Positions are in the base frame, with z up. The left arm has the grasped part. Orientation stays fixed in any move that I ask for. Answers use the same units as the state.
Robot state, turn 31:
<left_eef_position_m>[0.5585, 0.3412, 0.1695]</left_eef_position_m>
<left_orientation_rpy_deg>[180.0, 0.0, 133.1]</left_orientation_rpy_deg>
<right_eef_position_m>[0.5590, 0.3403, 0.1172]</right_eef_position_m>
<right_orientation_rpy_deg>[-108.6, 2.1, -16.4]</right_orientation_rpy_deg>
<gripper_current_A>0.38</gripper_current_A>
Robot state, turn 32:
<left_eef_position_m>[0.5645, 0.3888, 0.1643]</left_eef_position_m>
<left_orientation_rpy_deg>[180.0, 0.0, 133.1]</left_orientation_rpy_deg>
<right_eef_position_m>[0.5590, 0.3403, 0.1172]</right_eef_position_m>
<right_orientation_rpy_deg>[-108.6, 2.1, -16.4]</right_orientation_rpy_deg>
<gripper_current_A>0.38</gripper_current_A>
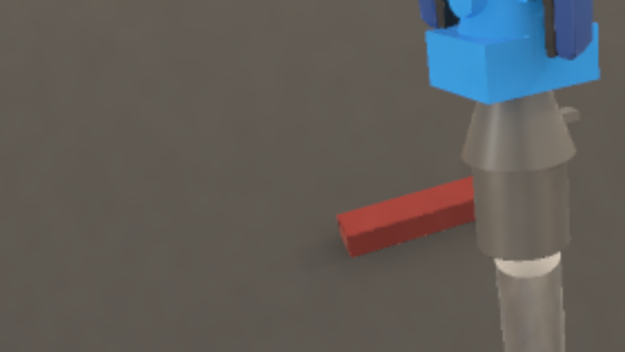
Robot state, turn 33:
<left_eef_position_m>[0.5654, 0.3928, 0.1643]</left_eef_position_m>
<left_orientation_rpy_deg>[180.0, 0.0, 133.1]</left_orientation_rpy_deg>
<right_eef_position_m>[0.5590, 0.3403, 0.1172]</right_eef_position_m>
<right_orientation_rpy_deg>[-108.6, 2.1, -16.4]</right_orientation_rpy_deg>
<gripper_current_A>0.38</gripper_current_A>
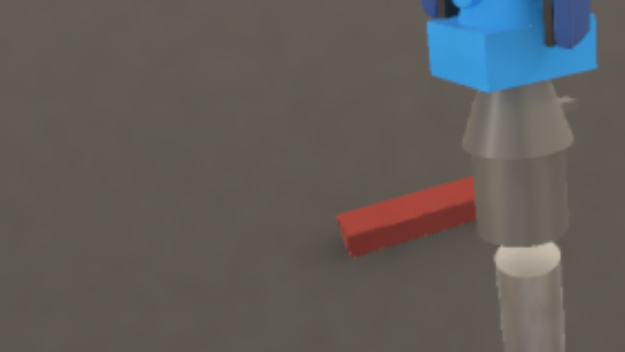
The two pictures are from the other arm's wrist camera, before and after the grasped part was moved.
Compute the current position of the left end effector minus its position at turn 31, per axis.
[0.0069, 0.0516, -0.0052]
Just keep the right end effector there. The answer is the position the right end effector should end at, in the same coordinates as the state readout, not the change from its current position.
[0.5590, 0.3403, 0.1172]
